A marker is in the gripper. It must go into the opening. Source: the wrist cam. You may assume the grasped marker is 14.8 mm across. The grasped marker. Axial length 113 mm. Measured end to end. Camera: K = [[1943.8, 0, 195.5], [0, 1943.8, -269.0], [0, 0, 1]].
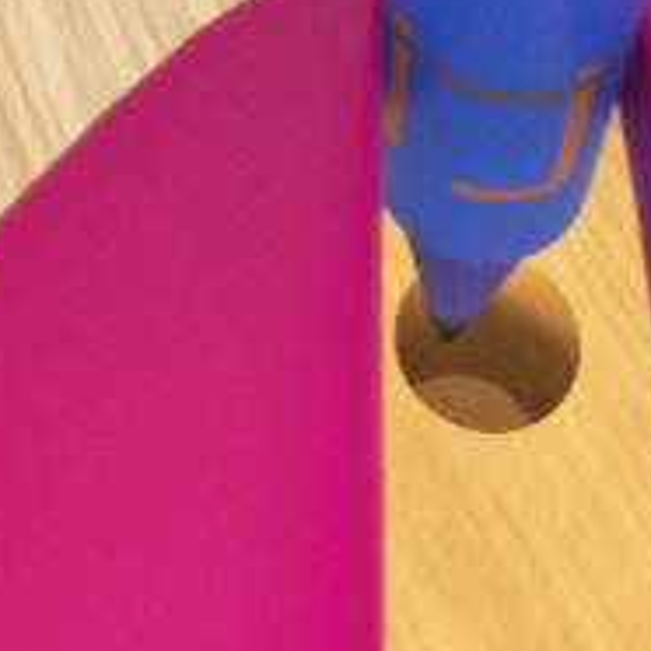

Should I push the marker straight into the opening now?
Not yet. Shift the marker 3.3 mm right and 3.0 mm to the far side. Then push it straight in.
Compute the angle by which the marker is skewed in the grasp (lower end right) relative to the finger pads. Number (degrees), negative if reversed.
0
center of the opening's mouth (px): [487, 339]
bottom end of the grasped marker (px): [446, 334]
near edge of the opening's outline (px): [469, 430]
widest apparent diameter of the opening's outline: 192 px
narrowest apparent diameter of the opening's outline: 176 px
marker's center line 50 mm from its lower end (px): [503, 30]
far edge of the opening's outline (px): [504, 254]
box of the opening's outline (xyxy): [394, 251, 580, 433]
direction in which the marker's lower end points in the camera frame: [0.03, 0.61, 0.79]
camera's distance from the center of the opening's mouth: 17.1 cm
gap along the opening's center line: 6.7 mm
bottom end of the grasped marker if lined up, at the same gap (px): [494, 309]
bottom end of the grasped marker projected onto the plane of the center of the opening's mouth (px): [441, 364]
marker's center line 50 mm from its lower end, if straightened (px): [503, 22]
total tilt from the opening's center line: 1 deg
